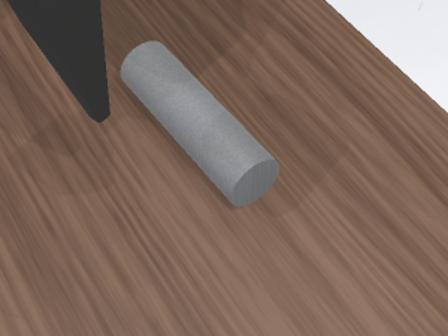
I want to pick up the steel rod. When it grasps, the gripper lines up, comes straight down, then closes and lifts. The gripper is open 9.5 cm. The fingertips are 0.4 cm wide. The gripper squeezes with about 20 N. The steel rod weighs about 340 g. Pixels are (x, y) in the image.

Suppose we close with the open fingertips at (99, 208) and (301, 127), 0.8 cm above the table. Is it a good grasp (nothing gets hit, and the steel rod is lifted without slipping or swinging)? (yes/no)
yes
